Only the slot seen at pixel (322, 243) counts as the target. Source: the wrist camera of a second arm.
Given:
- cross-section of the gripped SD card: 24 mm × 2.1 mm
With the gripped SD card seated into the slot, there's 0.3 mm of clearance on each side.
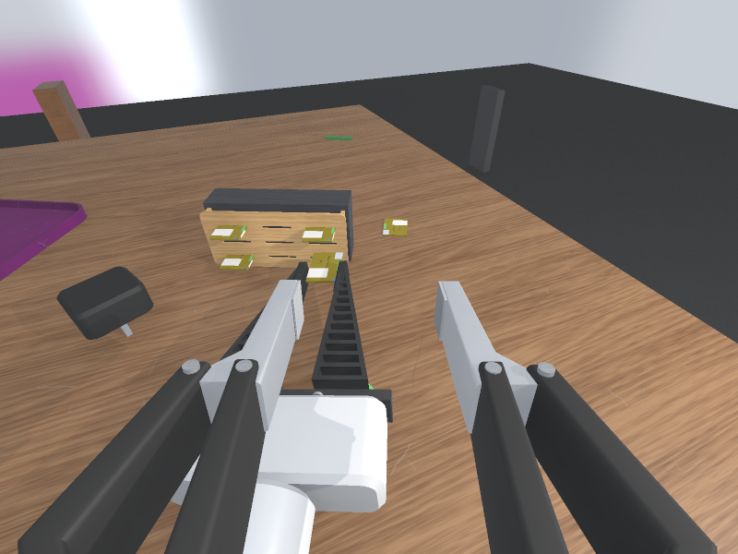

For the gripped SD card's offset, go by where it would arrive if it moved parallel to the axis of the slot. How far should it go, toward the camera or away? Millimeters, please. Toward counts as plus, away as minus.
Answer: -5.5 mm
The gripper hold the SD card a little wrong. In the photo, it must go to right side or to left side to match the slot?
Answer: Left side
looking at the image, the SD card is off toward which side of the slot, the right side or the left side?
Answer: the right side
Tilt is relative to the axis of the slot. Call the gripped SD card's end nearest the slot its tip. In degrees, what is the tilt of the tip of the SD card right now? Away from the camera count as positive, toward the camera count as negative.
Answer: -6°
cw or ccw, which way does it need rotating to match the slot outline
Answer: cw
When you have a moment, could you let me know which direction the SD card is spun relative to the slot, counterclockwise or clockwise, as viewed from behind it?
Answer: Counterclockwise
